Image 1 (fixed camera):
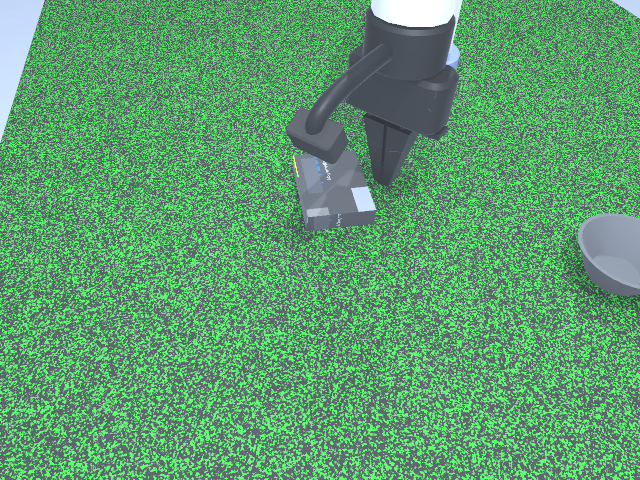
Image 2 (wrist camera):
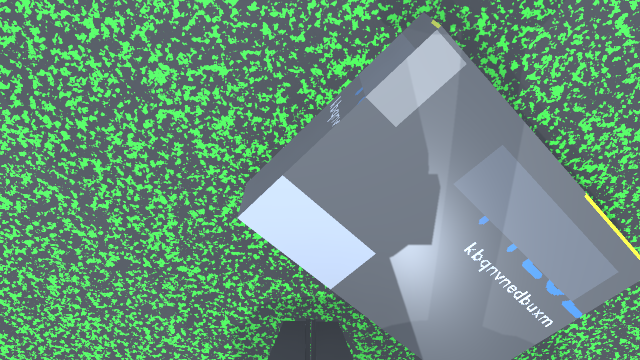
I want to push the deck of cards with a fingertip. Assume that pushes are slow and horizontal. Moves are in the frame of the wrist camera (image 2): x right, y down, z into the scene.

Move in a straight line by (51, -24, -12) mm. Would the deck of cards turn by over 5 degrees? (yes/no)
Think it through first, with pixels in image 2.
The push goes from (310, 336) to (483, 268).
In image 2, it goes mostly right.
The center of mass is at (444, 226). Projected to the push's height, it's at (447, 232).
The push's line passes below the center of mass.
Pushing right, below the center of mass, turns it counterclockwise.
Answer: yes
